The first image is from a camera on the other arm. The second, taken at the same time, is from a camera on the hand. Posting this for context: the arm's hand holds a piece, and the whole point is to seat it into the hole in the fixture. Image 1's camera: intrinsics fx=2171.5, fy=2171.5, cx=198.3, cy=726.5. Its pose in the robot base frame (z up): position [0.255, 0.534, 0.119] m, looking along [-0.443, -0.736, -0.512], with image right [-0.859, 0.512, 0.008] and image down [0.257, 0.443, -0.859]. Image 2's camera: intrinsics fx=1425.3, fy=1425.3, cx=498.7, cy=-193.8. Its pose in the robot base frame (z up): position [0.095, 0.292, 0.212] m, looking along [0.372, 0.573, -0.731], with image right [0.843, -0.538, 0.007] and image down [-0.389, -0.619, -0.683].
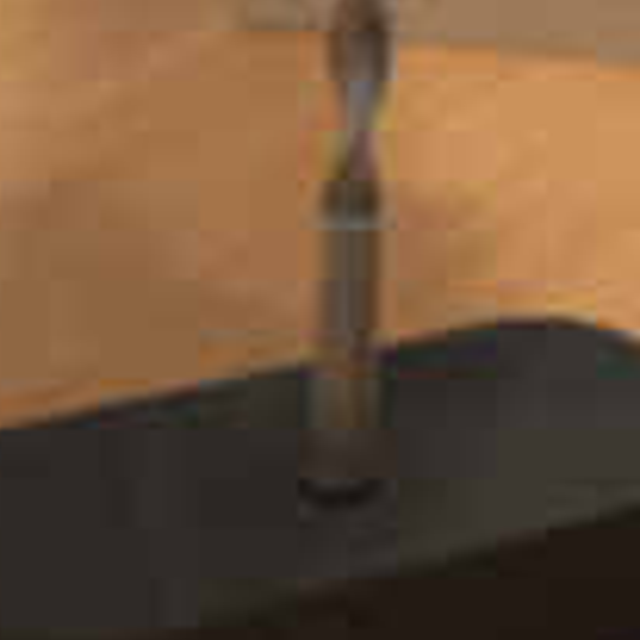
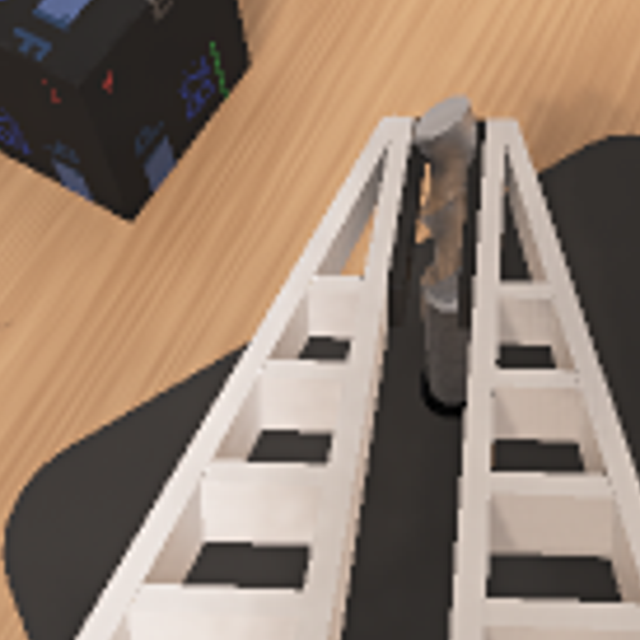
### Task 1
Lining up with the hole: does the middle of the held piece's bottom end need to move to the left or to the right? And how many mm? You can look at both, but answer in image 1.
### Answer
right, 0.1 mm
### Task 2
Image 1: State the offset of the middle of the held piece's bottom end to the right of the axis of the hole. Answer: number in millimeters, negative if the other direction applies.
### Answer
-0.1
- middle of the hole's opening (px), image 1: (339, 485)
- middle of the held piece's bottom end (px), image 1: (338, 484)
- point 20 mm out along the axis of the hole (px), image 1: (347, 309)
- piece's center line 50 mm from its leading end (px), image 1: (359, 10)
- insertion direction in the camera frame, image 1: [-0.01, 0.86, 0.51]
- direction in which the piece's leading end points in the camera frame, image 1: [-0.01, 0.86, 0.51]
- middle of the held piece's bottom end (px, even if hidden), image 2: (453, 380)
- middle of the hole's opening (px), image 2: (452, 384)
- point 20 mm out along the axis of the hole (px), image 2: (450, 321)
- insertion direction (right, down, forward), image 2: [-0.01, 0.68, 0.73]
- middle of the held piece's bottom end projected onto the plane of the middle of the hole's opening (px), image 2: (453, 381)
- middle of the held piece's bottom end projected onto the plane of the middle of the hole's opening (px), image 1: (338, 487)
